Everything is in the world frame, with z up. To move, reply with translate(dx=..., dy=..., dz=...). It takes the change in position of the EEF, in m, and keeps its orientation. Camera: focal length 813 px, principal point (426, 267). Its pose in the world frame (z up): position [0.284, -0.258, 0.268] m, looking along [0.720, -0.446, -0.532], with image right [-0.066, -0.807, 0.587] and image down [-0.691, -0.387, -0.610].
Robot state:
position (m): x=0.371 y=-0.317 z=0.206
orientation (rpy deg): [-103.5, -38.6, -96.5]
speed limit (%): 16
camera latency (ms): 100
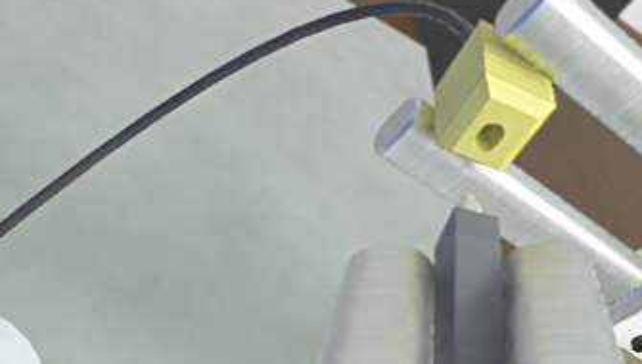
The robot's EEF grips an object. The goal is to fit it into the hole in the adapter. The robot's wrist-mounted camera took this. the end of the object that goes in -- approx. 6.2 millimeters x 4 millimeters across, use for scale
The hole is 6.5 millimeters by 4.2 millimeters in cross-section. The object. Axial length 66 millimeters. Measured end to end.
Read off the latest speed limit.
16%
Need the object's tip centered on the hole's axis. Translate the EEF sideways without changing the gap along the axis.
translate(dx=-0.001, dy=-0.001, dz=0.006)
